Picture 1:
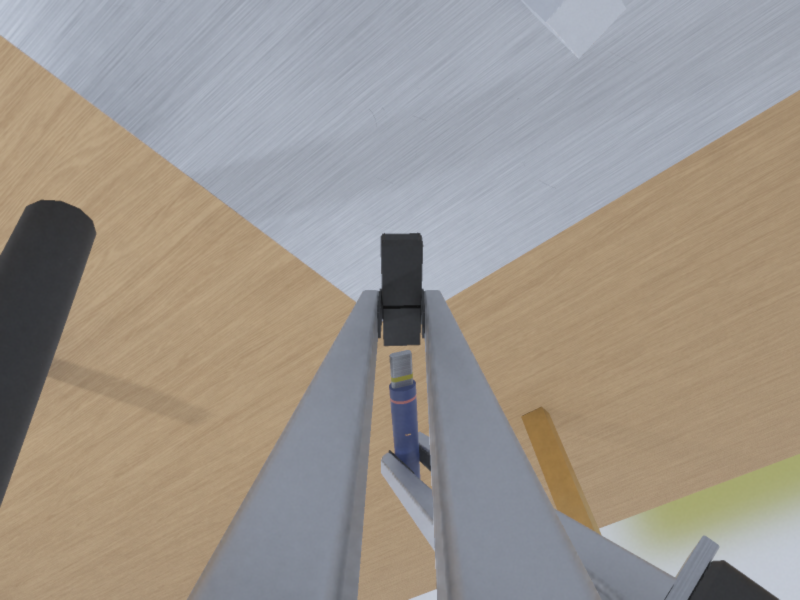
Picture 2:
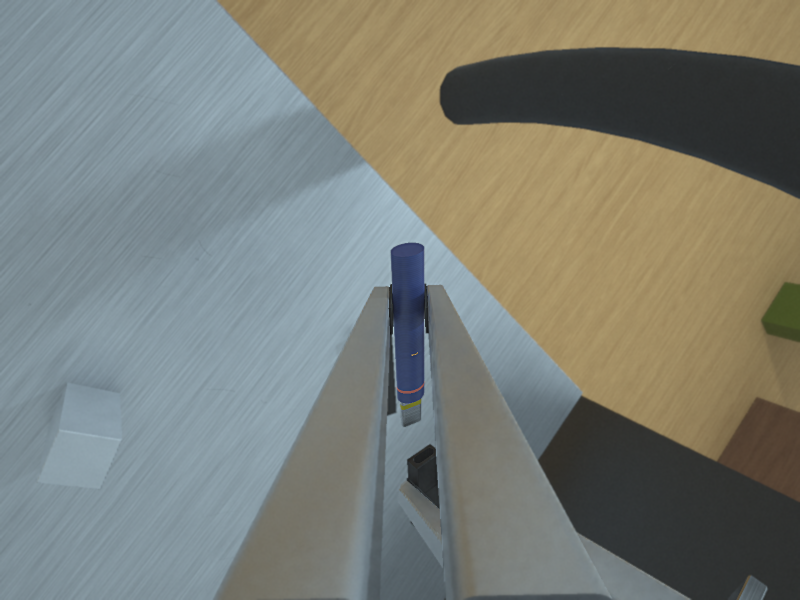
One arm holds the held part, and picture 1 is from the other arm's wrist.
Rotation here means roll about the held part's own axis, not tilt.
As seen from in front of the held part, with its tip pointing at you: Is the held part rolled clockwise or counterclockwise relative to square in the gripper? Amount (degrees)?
26° clockwise

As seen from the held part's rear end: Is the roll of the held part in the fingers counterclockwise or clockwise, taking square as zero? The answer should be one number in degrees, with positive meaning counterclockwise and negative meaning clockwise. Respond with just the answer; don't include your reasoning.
26
